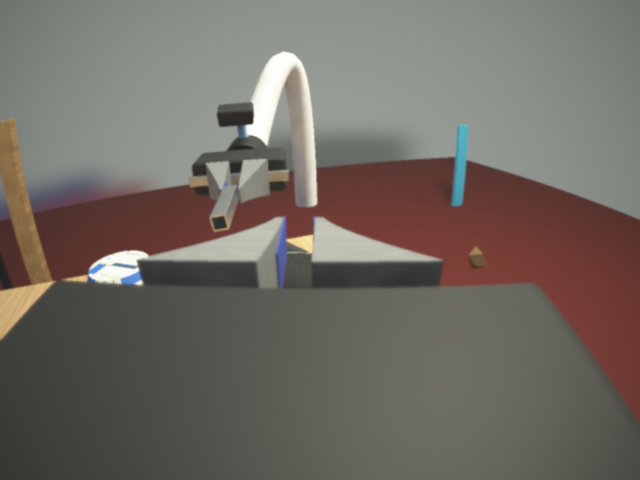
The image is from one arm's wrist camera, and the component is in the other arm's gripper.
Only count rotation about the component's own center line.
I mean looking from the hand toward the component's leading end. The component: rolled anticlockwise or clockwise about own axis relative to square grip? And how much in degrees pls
7° clockwise
